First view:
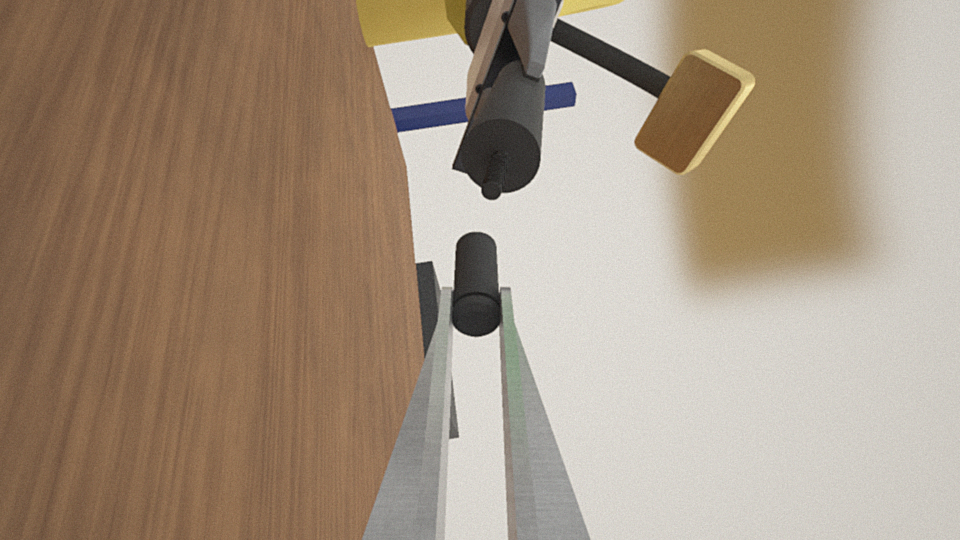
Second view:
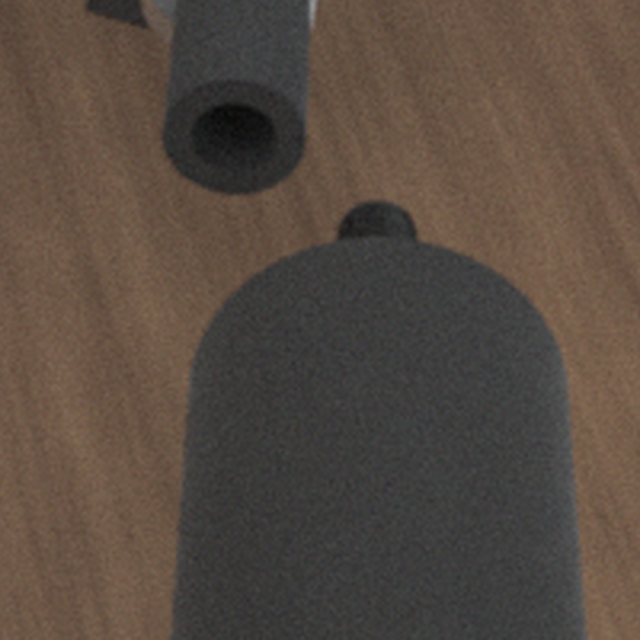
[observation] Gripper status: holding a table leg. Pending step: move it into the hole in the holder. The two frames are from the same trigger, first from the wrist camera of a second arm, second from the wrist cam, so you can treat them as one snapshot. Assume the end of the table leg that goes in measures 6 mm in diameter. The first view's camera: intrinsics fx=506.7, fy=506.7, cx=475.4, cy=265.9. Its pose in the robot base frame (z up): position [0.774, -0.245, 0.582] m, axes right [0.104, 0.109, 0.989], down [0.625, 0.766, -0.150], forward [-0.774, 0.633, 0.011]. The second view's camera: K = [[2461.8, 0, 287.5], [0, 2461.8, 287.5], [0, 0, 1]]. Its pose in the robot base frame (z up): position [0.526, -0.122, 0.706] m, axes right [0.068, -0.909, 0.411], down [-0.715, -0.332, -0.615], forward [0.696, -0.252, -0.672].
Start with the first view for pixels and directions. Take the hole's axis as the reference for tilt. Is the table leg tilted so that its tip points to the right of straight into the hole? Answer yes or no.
no
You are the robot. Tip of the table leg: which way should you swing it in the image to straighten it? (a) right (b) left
a
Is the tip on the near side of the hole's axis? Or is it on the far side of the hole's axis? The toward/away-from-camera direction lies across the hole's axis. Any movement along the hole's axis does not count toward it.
Near side
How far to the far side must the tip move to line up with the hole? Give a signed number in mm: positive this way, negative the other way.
10.0
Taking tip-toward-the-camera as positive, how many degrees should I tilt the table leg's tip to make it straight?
-3.6 degrees
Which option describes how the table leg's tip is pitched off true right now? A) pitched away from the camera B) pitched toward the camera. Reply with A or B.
B
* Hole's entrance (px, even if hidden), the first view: (476, 248)
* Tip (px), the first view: (491, 191)
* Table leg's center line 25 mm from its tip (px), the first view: (501, 154)
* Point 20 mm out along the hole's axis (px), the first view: (476, 207)
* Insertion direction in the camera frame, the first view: [0.00, 0.64, -0.77]
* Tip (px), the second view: (377, 233)
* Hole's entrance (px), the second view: (234, 138)
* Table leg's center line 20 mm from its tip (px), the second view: (377, 382)
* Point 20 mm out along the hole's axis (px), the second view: (222, 308)
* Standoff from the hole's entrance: 12.2 mm
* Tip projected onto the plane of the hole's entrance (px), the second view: (376, 133)
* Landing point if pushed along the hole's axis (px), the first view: (492, 216)
